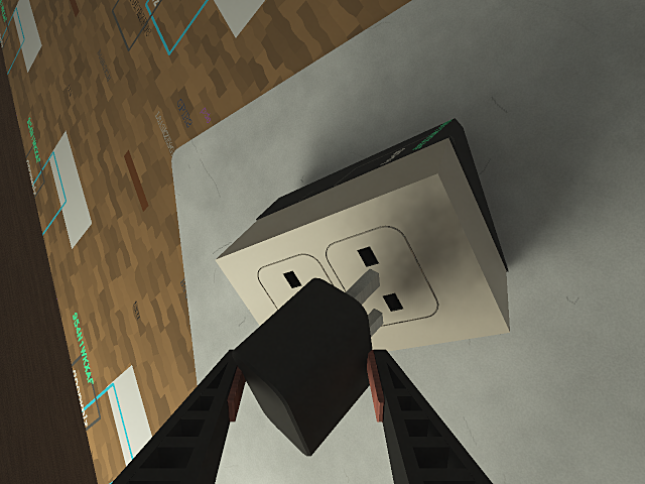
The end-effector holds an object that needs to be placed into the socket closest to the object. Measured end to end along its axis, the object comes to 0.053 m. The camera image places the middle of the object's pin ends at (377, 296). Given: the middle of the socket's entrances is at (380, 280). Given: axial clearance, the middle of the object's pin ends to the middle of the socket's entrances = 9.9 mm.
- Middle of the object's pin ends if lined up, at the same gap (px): (374, 295)

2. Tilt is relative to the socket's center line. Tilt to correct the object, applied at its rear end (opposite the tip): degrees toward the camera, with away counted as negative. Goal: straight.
20°

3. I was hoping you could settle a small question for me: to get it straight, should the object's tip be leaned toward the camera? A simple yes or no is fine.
No

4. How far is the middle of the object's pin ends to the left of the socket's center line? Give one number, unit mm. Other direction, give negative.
-1.1
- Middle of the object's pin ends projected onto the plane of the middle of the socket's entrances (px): (383, 281)

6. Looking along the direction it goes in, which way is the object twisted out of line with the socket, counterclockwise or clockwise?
It's twisted 29° clockwise out of line.
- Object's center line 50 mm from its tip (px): (278, 401)
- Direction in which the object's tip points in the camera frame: [0.68, -0.56, 0.47]
